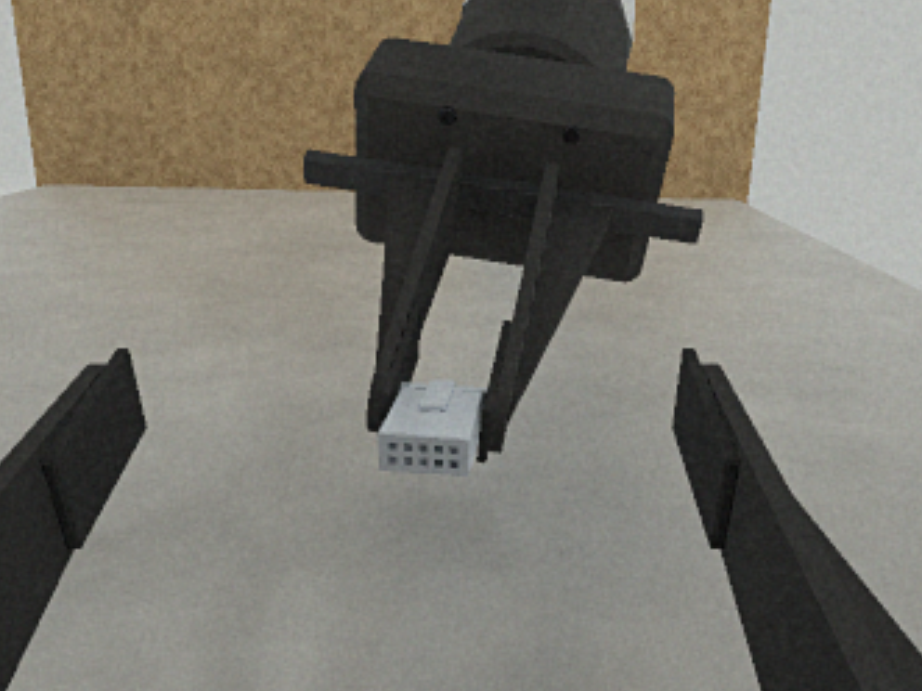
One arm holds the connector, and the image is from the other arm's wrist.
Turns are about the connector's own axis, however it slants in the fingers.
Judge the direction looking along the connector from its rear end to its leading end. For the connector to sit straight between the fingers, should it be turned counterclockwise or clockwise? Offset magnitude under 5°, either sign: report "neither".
counterclockwise
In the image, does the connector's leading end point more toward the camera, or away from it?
toward
